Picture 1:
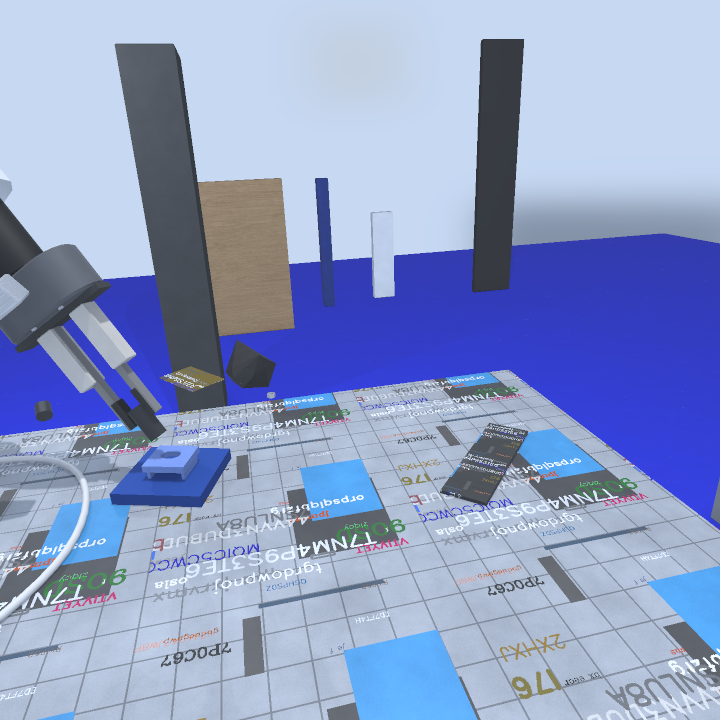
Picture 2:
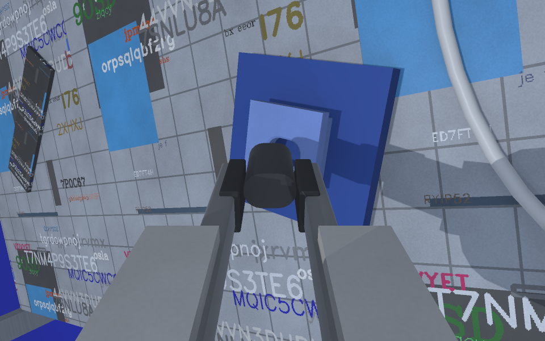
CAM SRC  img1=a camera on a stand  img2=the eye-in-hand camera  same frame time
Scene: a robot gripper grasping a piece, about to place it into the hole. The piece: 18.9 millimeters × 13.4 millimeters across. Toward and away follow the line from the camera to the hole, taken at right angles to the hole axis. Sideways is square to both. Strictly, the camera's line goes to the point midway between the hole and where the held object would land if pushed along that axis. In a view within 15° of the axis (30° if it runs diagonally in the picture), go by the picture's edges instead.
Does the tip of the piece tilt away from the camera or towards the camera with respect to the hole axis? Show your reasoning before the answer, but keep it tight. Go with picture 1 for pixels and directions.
If it were straight, the piece would be seen about 64° from end-on
It's seen about 88° from end-on
Its back end leans 88 - 64 = 24° away from the camera, so its tip points towards the camera
So: Towards
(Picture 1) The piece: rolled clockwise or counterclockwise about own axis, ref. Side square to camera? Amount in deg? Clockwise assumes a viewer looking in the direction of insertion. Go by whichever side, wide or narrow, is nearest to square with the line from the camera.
Clockwise, 31°
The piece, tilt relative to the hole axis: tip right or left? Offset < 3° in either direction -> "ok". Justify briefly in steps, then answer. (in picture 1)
Tip at (158, 436)
30 mm back along its center line: (139, 411)
If it were straight, that would be at (153, 408)
The difference has a component of 14.9 px left
At about 1.12 px/mm, that's 14.9 / 1.12 = 13.3 mm
Its back end leans asin(13.3 / 30) = 26° that way, so its tip points right
So: Right
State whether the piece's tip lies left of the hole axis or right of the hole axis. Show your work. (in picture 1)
Tip at (158, 436), hole at (170, 454)
Gap along the axis ≈ 21.5 mm
Pushed straight in, it lands at (162, 455)
Its miss has a component of 7.9 px left
Scale that way ≈ 1.08 px/mm
Offset = 7.9 / 1.08 = 7.3 mm
So: Left
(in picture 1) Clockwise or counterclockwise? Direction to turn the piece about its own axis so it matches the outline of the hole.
Clockwise
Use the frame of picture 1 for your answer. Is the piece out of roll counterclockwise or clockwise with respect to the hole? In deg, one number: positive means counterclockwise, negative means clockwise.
5
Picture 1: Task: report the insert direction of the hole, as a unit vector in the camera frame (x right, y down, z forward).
[0.04, 0.93, 0.36]
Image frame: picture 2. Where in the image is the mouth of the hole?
(282, 152)
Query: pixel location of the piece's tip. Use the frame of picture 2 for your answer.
(270, 157)
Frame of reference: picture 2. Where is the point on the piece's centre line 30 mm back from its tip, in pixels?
(270, 184)
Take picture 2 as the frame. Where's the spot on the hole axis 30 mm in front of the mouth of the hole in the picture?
(245, 161)
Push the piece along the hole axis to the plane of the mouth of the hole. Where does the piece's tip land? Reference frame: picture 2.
(294, 151)
